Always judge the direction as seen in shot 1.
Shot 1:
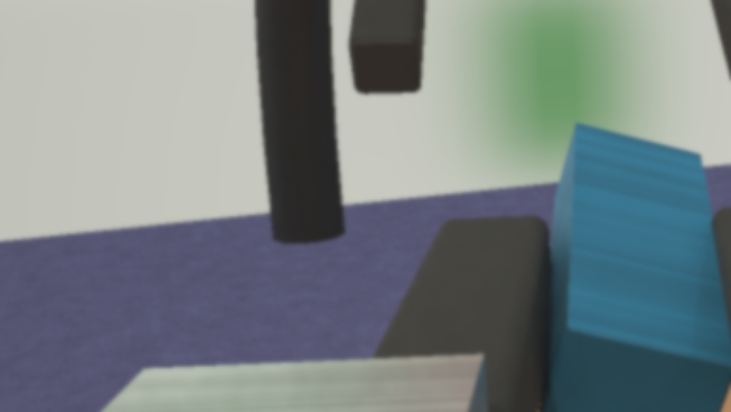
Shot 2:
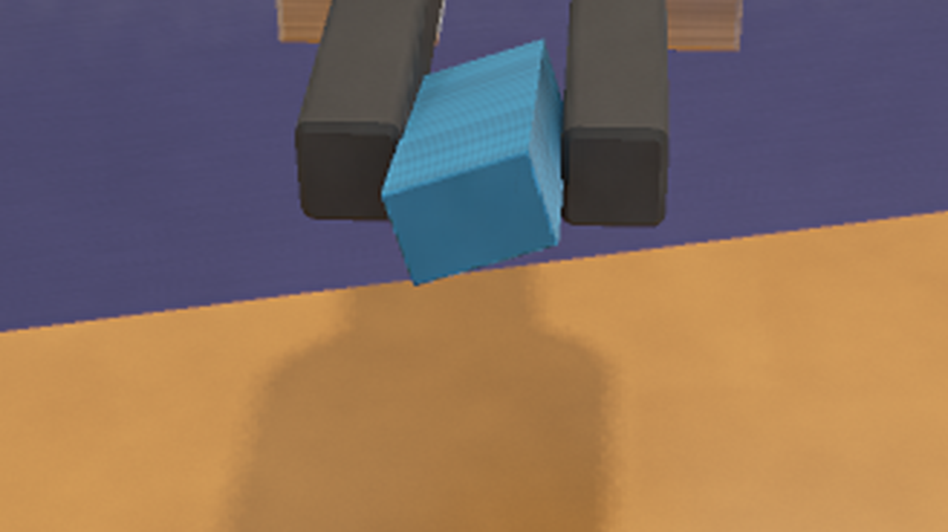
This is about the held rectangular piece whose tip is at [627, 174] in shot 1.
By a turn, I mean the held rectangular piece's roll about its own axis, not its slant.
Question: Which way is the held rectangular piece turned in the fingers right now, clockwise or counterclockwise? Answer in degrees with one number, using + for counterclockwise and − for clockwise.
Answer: -18
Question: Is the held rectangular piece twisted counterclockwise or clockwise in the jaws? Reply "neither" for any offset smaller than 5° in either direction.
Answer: clockwise
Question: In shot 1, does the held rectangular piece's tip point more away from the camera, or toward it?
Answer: away
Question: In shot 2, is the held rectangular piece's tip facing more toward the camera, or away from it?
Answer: toward
